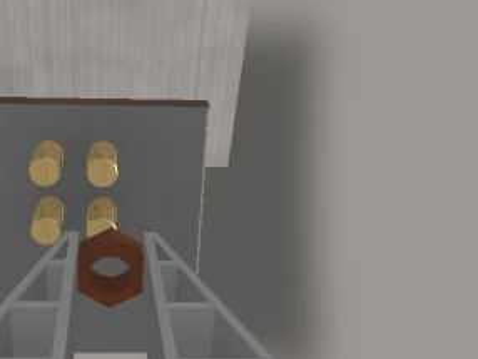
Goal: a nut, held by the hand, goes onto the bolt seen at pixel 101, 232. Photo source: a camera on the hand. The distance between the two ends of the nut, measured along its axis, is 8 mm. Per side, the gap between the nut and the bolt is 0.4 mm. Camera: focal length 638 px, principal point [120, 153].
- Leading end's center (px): [110, 258]
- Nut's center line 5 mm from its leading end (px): [110, 268]
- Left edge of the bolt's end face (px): [86, 232]
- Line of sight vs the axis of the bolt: 27°
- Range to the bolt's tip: 20.8 cm
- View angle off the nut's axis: 31°
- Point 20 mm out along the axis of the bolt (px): [100, 263]
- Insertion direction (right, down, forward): [-0.02, -0.34, 0.94]
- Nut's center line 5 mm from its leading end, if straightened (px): [110, 268]
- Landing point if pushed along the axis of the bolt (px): [110, 195]
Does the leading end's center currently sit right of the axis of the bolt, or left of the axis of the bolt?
Right
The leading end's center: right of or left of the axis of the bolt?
Right
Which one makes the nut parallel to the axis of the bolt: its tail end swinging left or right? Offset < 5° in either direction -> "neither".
neither
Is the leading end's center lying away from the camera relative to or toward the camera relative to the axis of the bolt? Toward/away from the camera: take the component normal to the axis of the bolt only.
Toward
